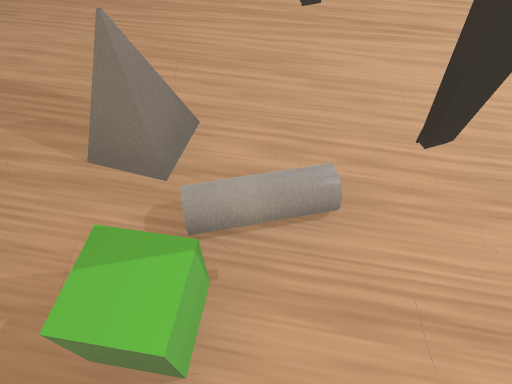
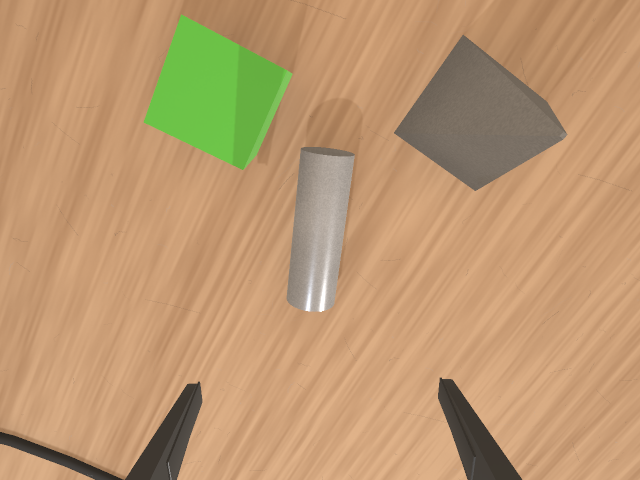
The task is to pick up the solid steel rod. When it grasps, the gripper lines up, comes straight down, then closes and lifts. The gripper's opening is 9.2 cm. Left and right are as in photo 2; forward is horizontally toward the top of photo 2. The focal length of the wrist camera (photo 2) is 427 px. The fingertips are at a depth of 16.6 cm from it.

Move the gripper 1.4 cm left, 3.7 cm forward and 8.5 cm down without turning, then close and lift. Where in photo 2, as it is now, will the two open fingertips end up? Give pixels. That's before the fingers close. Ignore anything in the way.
(208, 230) and (377, 228)

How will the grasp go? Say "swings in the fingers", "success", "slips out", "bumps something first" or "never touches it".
success

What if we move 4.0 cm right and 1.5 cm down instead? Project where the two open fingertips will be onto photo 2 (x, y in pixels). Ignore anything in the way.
(306, 366) and (523, 363)

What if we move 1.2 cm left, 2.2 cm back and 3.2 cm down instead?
(198, 383) and (391, 380)

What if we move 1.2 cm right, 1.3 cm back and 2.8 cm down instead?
(244, 374) and (444, 370)

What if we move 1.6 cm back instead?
(205, 424) and (434, 420)

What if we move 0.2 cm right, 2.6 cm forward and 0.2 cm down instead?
(200, 331) and (447, 327)

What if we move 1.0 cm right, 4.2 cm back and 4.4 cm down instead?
(249, 400) and (427, 397)
